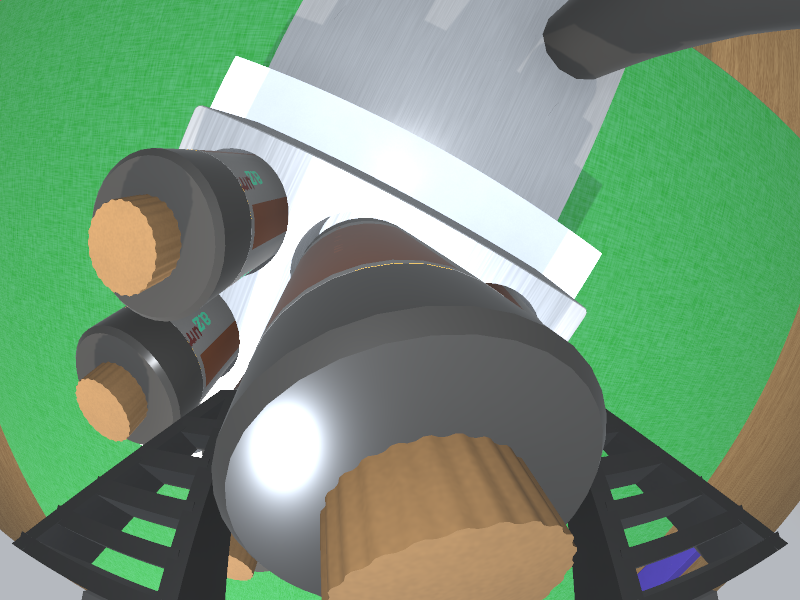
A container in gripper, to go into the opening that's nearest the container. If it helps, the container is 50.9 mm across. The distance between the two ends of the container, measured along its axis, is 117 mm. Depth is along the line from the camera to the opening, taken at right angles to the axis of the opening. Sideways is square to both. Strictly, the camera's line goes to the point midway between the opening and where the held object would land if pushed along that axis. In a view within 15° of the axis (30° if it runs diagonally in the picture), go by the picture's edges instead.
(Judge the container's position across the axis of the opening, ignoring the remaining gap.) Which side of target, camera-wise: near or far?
Near.

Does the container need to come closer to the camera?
No.

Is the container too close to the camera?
Yes.

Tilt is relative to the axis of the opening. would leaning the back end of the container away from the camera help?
yes

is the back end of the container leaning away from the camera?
no

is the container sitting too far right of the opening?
yes

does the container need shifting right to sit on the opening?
no

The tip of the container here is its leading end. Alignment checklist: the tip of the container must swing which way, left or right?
right
